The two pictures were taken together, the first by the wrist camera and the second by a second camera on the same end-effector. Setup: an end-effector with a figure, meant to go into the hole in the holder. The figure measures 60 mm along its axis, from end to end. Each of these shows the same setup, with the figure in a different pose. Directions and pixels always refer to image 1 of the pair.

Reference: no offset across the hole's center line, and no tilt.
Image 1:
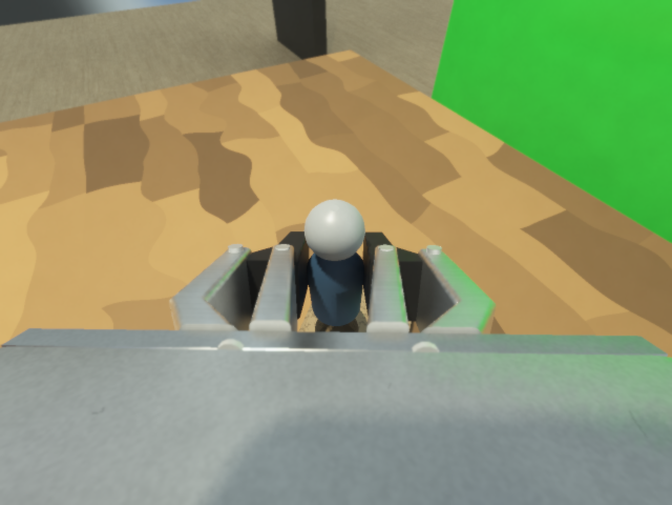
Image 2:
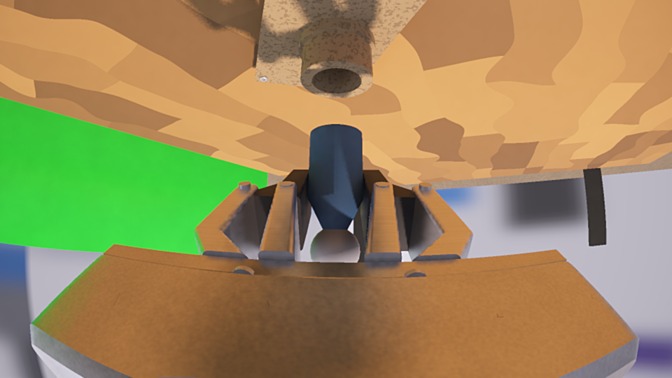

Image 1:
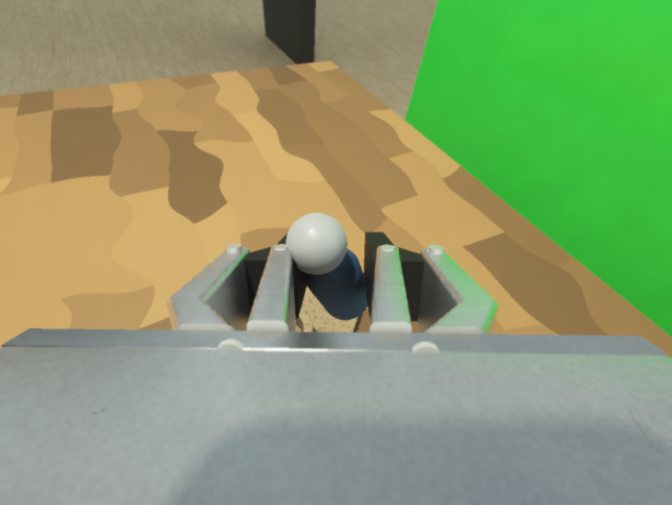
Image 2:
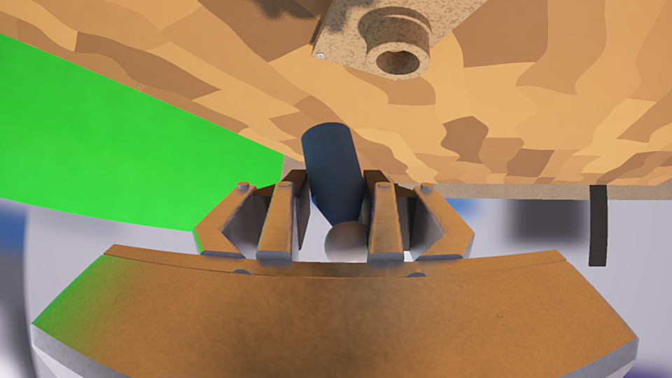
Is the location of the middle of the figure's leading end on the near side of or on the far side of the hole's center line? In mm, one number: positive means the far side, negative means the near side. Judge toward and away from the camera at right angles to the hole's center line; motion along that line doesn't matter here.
-4
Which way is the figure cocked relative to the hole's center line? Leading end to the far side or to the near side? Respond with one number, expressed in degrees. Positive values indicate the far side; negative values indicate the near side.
+9
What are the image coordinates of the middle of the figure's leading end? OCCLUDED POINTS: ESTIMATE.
[346, 297]
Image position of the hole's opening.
[284, 328]

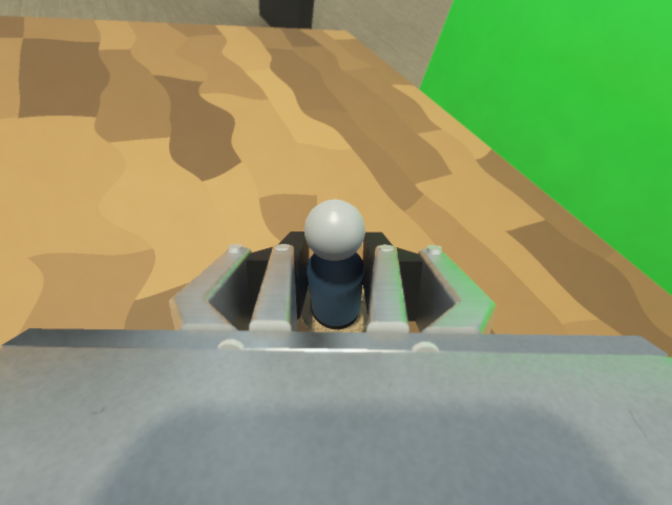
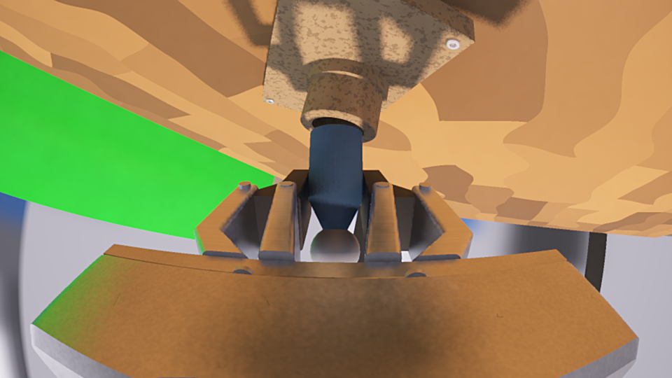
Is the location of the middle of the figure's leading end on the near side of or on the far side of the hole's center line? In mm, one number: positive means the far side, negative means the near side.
0
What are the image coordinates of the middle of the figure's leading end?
[336, 303]
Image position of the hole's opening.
[334, 306]
